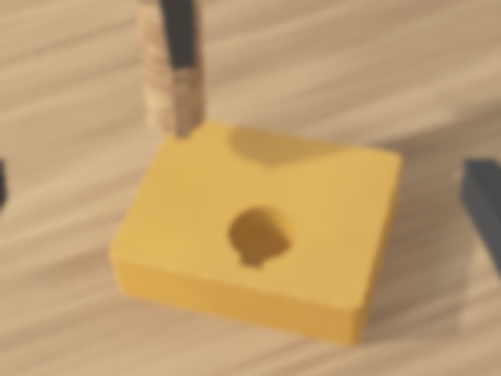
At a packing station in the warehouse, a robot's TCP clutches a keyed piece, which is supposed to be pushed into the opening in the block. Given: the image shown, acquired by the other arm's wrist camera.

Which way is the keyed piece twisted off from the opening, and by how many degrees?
Counterclockwise, 31°
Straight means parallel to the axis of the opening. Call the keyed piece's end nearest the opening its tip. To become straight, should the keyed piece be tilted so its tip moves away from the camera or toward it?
It should be tilted so its tip moves away from the camera.
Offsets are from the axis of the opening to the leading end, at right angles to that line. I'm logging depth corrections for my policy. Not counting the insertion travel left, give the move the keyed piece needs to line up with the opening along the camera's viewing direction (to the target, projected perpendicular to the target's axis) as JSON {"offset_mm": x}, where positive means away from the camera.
{"offset_mm": -32.2}
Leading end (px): [176, 117]
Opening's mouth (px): [262, 232]
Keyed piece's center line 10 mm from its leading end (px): [174, 87]
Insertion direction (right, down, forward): [0.07, 0.64, 0.76]
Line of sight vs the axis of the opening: 38 deg
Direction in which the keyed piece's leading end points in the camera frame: [0.01, 0.78, 0.63]
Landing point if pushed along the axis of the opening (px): [182, 154]
